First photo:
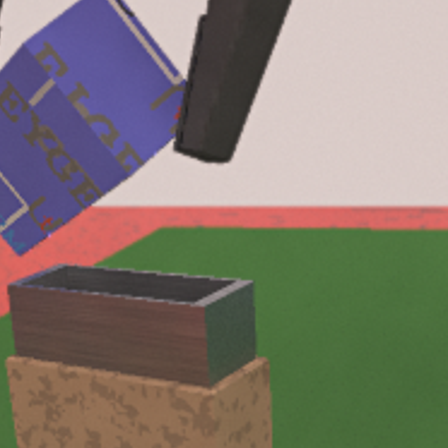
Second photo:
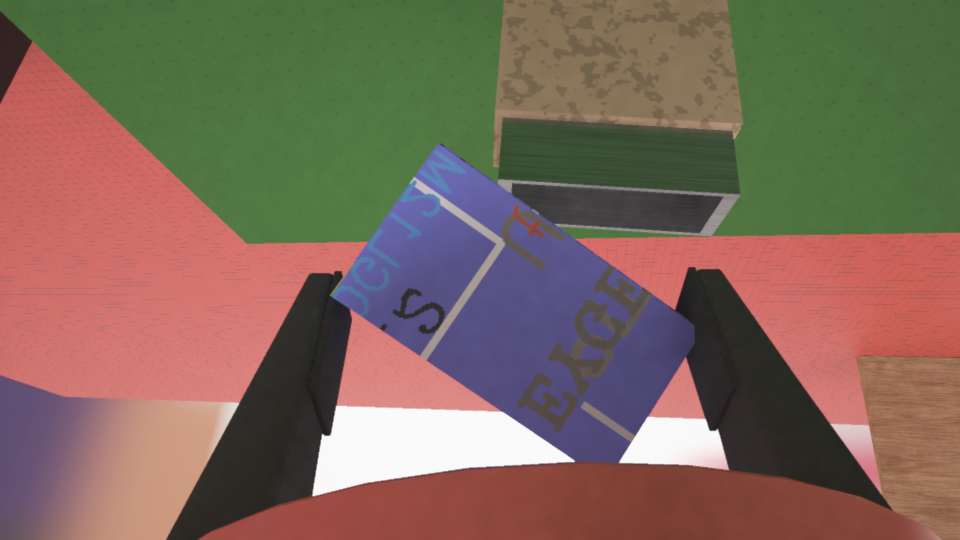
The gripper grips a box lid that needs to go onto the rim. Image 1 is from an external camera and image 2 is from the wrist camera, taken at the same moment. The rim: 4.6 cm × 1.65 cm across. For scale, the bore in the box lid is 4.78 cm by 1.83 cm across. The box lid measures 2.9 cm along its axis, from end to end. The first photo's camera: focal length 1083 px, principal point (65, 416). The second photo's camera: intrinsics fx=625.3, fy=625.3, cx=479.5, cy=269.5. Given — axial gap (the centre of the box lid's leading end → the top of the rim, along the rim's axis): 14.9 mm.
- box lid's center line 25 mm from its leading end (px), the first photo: (23, 89)
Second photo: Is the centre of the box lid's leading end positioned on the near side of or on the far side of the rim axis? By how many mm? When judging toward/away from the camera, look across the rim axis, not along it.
near side, 13 mm
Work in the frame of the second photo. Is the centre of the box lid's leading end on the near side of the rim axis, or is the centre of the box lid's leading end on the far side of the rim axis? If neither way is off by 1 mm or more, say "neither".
near side
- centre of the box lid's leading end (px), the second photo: (556, 243)
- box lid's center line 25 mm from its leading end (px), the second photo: (476, 362)
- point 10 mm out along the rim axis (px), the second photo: (611, 253)
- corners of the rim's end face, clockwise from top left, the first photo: (6, 284), (59, 263), (253, 280), (204, 306)
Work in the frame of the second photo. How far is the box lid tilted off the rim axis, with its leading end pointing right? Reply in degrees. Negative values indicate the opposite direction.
32
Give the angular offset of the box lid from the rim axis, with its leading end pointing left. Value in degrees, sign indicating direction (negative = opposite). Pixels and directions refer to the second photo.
-32
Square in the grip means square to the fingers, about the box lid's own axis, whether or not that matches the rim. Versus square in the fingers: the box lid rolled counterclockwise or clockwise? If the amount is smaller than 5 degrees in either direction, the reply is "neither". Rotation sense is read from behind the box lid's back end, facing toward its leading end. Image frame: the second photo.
clockwise
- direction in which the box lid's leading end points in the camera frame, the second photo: [0.56, -0.82, 0.10]
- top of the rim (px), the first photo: (124, 282)
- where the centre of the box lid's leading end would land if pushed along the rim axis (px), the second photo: (558, 172)
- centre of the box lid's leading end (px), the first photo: (105, 189)
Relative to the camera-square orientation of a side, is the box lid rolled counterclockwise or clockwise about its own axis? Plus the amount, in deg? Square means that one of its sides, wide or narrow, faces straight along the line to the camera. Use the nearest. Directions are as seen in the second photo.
clockwise, 9 degrees
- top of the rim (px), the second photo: (610, 209)
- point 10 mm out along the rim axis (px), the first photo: (120, 230)
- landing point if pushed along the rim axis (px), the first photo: (112, 262)
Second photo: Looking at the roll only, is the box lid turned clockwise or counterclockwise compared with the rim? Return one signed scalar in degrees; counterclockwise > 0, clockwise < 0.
-15
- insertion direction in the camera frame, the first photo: [0.11, 0.92, 0.37]
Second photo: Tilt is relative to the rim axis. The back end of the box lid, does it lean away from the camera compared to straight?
Yes
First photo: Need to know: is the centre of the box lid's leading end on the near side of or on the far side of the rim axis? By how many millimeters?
far side, 17 mm
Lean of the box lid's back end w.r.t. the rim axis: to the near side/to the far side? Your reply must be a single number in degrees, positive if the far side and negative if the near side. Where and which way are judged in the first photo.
7
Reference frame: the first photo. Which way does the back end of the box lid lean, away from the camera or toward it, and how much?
Away from the camera, 7 degrees.
